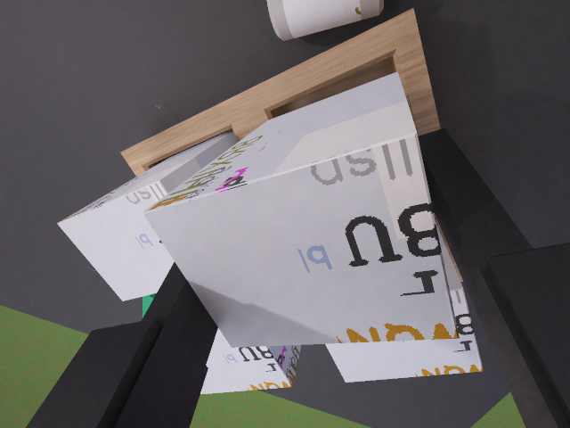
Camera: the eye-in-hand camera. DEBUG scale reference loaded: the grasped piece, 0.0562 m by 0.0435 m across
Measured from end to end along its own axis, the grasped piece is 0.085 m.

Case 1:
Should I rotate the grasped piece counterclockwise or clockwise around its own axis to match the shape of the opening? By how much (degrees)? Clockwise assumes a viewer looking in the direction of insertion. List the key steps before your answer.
Across its tip, its midline runs from (286, 164) to (409, 127)
Matched to the opening, that would run from (286, 166) to (409, 124)
So it's rolled about 2° clockwise
Final answer: Counterclockwise, 2°

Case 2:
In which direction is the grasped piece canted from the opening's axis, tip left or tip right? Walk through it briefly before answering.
Tip at (342, 147)
50 mm back along its center line: (323, 198)
If it were straight, that would be at (334, 195)
The difference has a component of 10.4 px left
At about 3.33 px/mm, that's 10.4 / 3.33 = 3.1 mm
Its rear end leans asin(3.1 / 50) = 4° that way, so its tip points right
Final answer: Right

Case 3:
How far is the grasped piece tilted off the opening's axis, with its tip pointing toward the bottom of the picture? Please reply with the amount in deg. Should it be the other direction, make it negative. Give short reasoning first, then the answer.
Tip at (342, 147)
50 mm back along its center line: (323, 198)
If it were straight, that would be at (334, 195)
The difference has a component of 4.0 px toward the bottom of the picture
At about 3.01 px/mm, that's 4.0 / 3.01 = 1.3 mm
Its rear end leans asin(1.3 / 50) = 1° that way, so its tip points toward the top of the picture
Final answer: -1

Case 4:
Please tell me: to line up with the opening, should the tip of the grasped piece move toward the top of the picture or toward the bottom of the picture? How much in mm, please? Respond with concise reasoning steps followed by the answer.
Tip at (342, 147), opening at (343, 134)
Gap along the axis ≈ 16.4 mm
Pushed straight in, it lands at (344, 137)
Its miss has a component of 3.0 px toward the bottom of the picture
Scale that way ≈ 2.08 px/mm
Offset = 3.0 / 2.08 = 1.4 mm
Final answer: Up, 1.4 mm
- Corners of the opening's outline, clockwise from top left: (269, 111), (393, 55), (420, 158), (306, 195)
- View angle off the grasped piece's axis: 19°
